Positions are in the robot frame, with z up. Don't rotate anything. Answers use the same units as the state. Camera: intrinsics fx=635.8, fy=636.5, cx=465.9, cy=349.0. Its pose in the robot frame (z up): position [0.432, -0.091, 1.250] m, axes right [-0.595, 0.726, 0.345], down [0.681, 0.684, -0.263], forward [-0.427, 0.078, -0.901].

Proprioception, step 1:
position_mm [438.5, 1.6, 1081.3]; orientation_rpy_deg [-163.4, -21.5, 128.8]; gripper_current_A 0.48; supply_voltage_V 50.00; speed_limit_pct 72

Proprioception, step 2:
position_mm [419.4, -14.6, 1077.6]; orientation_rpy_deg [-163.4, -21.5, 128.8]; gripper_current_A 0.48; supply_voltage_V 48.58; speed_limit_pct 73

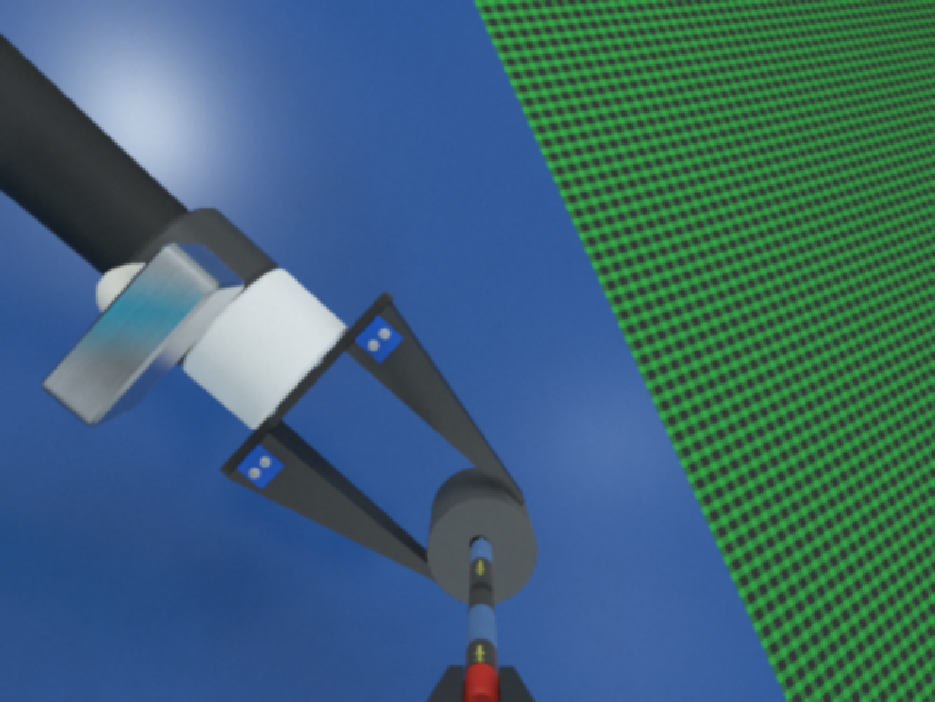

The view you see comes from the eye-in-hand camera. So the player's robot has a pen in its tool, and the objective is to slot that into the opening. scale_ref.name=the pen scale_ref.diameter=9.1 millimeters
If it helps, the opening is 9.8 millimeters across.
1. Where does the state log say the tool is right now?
[419.4, -14.6, 1077.6]
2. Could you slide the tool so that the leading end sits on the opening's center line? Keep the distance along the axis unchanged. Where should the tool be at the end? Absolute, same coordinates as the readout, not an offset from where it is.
[429.0, -4.6, 1072.2]
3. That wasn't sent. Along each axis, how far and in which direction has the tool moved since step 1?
[-19.1, -16.2, -3.7]
